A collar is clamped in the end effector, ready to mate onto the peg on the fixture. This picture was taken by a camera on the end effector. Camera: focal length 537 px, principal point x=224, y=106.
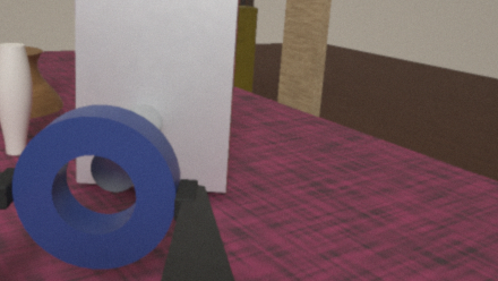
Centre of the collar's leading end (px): x=105, y=177
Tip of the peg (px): x=114, y=169
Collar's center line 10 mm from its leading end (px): x=98, y=188
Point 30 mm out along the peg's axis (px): x=93, y=202
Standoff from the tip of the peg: 14.2 mm
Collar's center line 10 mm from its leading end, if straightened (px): x=98, y=188
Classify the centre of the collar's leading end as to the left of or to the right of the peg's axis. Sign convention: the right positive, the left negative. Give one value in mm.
0.2
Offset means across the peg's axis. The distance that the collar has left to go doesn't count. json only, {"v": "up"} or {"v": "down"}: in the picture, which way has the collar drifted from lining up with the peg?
{"v": "up"}
